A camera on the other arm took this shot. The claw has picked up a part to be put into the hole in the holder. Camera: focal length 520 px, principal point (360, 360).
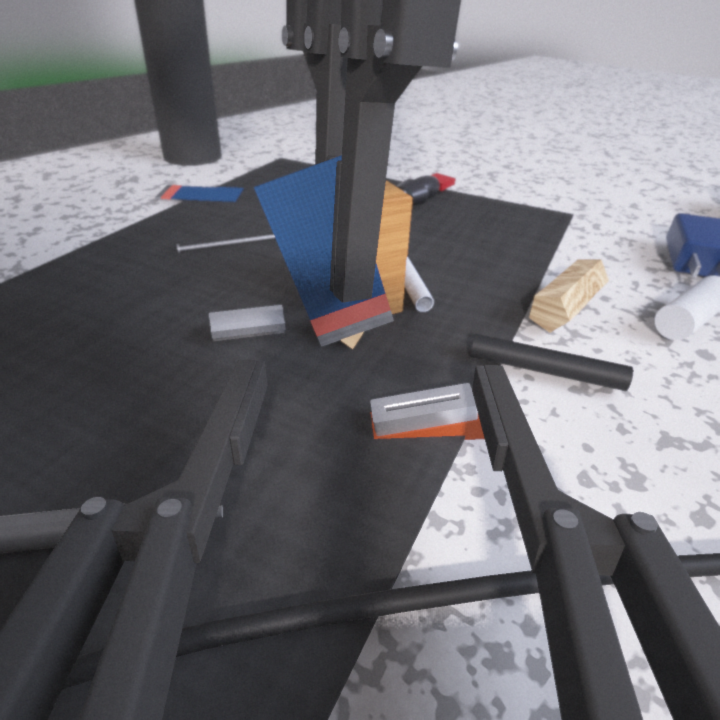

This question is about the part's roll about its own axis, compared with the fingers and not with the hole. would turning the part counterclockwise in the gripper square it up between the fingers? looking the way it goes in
yes

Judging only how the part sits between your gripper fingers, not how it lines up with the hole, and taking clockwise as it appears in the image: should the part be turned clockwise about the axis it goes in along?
No

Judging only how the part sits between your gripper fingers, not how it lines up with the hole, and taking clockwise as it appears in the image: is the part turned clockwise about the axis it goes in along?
Yes

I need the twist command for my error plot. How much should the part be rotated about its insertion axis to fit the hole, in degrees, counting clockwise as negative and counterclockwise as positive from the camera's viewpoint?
-6°

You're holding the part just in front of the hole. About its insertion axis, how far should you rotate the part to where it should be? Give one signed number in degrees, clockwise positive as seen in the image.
+6°

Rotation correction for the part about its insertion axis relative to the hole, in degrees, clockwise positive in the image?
+6

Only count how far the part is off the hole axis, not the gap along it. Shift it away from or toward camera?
Toward

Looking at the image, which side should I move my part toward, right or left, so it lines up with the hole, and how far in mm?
Right, 16.9 mm

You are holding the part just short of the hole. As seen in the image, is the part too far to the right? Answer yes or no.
No

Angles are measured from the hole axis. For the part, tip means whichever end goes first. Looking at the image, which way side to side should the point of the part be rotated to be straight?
Left

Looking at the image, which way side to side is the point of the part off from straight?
Right
